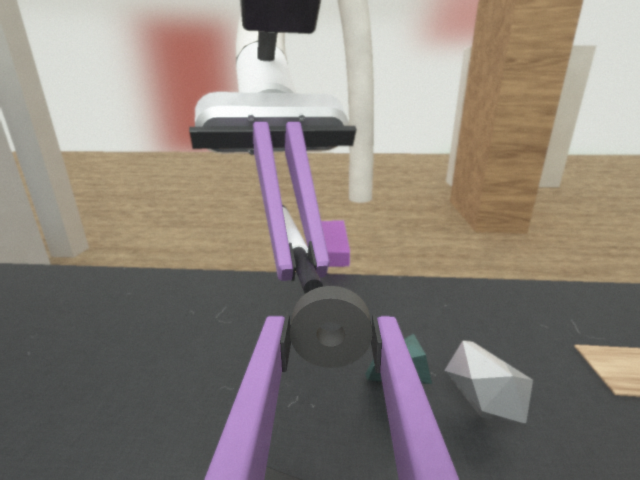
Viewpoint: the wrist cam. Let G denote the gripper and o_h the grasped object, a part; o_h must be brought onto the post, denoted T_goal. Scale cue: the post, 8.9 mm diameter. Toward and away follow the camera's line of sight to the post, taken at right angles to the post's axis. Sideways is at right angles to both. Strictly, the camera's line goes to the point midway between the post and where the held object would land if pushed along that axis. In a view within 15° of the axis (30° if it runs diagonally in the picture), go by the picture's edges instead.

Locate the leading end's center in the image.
(330, 319)
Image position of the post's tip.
(313, 288)
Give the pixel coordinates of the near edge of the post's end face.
(309, 280)
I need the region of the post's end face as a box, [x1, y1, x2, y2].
[303, 279, 323, 297]
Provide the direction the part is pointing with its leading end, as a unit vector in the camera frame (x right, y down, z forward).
[0.03, -0.36, 0.93]
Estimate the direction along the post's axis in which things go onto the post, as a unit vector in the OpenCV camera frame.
[-0.23, -0.34, 0.91]
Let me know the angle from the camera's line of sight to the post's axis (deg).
30
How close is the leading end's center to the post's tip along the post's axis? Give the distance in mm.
24 mm
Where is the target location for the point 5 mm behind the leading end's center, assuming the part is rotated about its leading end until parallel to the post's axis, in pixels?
(334, 327)
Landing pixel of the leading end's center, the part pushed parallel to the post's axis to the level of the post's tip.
(316, 289)
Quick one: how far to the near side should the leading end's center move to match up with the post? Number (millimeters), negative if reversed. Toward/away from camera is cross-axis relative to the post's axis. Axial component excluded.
1
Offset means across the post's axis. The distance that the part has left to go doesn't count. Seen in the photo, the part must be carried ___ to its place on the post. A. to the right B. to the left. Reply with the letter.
B
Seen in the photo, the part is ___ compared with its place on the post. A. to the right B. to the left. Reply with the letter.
A
